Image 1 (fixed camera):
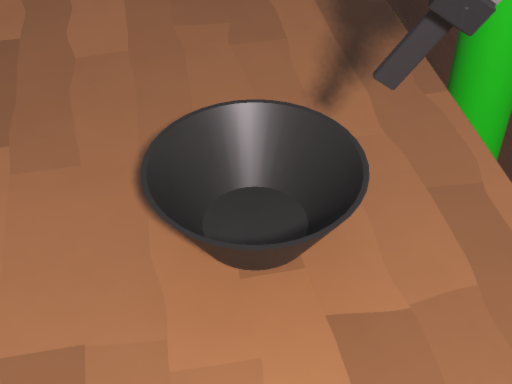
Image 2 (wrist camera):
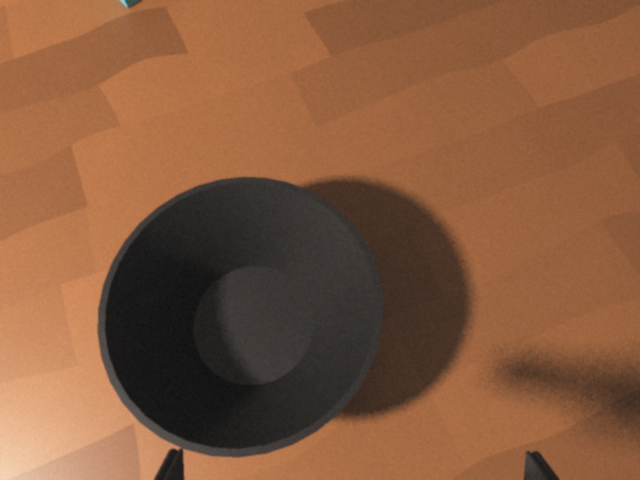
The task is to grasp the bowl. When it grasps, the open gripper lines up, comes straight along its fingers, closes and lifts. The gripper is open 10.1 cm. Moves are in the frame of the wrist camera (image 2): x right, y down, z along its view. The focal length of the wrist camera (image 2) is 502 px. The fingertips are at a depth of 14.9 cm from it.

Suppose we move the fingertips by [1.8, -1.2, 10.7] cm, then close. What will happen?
It swings in the fingers, since they grip too far from its center of mass.

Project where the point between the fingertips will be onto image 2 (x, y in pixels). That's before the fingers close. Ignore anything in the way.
[375, 349]

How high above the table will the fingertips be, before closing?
2.8 cm
